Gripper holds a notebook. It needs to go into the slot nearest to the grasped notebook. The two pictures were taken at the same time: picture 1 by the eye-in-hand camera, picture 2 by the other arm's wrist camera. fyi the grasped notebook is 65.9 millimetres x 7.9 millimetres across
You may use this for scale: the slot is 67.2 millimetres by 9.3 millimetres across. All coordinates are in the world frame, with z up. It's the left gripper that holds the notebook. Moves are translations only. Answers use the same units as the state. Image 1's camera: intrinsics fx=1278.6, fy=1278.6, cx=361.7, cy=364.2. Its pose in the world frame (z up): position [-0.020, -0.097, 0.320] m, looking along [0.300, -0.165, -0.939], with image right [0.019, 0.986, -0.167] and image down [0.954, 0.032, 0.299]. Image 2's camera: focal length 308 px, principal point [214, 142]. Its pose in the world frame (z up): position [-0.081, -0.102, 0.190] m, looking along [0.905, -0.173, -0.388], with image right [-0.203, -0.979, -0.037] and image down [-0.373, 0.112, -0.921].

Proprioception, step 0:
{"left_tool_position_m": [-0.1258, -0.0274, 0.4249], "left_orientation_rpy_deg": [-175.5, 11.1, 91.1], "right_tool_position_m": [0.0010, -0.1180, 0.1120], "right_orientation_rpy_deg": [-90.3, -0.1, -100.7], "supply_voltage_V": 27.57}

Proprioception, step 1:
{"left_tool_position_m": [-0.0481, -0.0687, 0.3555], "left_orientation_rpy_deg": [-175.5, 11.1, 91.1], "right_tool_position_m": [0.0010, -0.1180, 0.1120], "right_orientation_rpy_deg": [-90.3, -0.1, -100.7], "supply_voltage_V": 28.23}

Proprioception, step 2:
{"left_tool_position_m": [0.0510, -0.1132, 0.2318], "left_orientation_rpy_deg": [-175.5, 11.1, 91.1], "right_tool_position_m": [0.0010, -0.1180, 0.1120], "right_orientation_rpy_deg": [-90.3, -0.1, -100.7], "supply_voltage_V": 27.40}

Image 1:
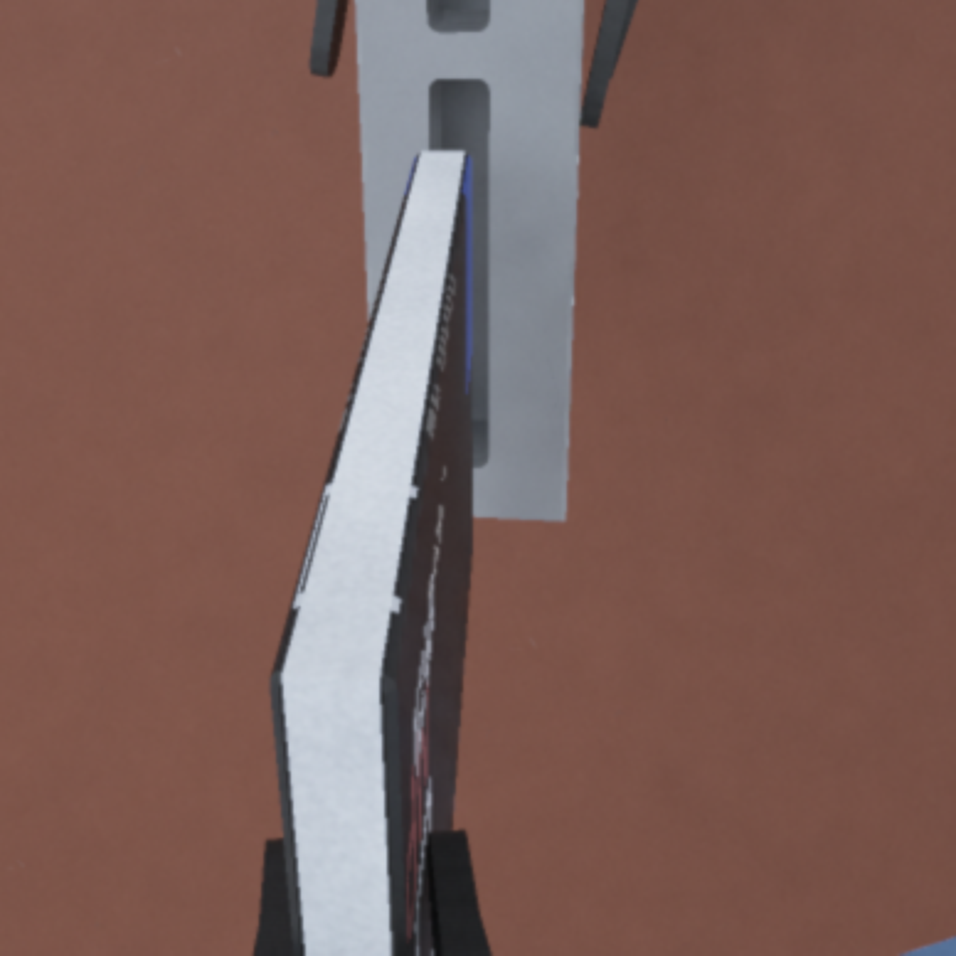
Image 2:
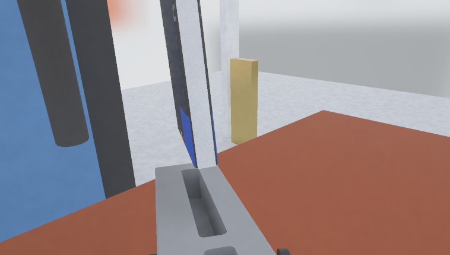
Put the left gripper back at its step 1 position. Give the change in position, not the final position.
[-0.0991, 0.0445, 0.1237]

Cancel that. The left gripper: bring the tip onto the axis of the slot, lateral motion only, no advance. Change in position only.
[-0.0041, 0.0002, 0.0006]

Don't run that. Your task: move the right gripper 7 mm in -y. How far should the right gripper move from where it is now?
[0.0000, -0.0070, 0.0000]
